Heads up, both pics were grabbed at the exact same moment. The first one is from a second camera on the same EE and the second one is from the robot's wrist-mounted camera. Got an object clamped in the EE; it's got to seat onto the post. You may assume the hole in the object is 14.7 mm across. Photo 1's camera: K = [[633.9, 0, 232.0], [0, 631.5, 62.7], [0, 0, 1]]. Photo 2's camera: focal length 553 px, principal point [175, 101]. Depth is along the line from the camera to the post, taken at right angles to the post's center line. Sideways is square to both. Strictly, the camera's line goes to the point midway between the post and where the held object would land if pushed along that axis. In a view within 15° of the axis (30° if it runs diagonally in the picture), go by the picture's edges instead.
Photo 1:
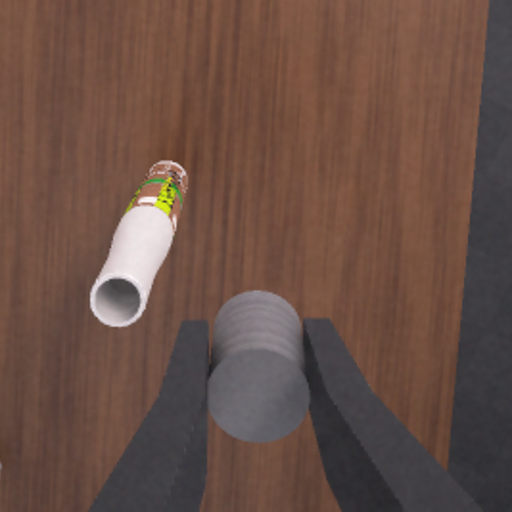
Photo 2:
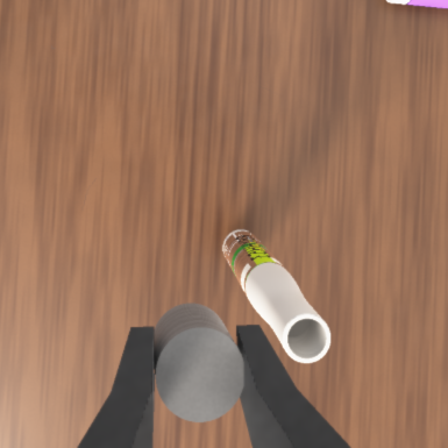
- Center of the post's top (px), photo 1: [117, 300]
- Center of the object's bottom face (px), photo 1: [257, 330]
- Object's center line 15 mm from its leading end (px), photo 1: [257, 375]
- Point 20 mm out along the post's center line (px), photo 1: [98, 346]
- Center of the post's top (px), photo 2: [307, 338]
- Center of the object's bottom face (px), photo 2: [189, 342]
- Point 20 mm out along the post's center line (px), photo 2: [332, 373]
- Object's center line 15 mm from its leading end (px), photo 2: [197, 364]
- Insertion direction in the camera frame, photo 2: [-0.05, 0.04, 1.00]
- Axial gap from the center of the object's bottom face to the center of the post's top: 8.3 mm
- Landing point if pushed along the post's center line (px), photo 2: [187, 329]
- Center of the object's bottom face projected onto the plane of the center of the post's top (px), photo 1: [256, 312]
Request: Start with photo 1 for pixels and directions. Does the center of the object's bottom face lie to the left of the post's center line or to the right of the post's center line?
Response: Right
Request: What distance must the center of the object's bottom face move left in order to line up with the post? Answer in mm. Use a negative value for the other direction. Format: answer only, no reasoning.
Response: +31.3
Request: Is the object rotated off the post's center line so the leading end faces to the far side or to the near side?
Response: Near side
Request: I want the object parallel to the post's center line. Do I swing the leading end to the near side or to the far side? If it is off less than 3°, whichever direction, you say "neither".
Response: Far side
